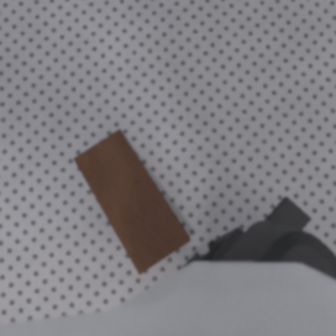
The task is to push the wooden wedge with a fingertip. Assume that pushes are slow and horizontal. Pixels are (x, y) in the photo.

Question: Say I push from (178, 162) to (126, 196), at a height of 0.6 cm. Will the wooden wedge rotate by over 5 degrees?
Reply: Yes.
